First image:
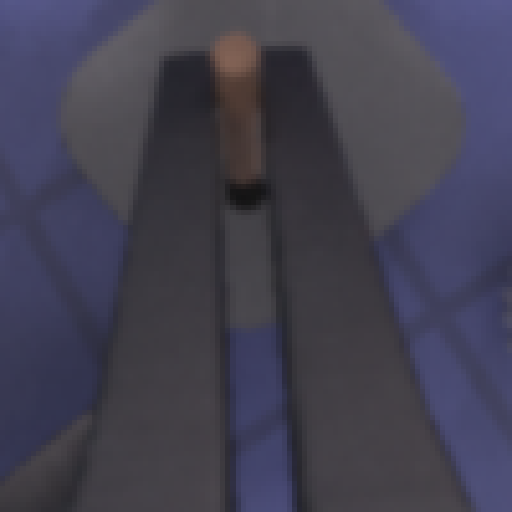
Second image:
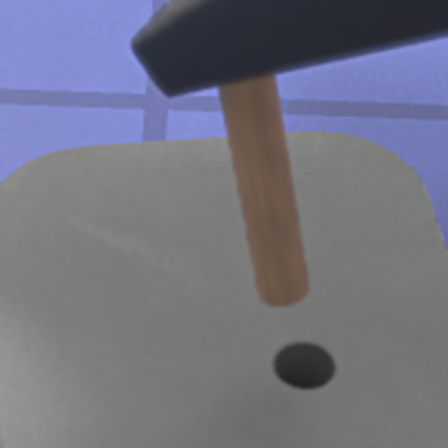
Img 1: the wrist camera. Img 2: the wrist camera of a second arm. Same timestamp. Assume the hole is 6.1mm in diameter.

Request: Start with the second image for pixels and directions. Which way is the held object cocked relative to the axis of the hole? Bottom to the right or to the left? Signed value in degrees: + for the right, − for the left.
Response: 13
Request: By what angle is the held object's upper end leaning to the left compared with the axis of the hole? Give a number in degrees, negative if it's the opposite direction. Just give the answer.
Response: 13
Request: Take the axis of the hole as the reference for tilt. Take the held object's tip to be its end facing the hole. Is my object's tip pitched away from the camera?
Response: No.
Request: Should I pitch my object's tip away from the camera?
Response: Yes.
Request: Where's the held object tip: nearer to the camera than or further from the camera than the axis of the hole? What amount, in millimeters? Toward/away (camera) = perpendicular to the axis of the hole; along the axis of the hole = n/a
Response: further, 1.1 mm
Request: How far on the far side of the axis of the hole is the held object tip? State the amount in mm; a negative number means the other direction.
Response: 1.1
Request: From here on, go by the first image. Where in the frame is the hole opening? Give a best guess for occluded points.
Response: [245, 191]
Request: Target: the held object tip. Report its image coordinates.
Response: [242, 166]
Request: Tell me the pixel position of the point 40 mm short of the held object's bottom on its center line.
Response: [235, 55]
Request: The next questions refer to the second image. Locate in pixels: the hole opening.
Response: [305, 364]
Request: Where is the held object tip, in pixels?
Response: [283, 289]
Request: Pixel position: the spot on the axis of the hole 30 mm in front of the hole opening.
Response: [338, 122]
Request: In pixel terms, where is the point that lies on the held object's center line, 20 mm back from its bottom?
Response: [251, 107]
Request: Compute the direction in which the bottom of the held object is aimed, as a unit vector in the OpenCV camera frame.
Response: [0.20, 0.68, 0.71]
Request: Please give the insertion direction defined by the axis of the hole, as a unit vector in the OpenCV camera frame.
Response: [0.00, 0.59, 0.80]
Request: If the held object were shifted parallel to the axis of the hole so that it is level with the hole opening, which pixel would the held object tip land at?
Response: [276, 352]
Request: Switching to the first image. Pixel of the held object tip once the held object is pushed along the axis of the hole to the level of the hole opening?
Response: [243, 169]
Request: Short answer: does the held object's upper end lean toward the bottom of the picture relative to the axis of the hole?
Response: no
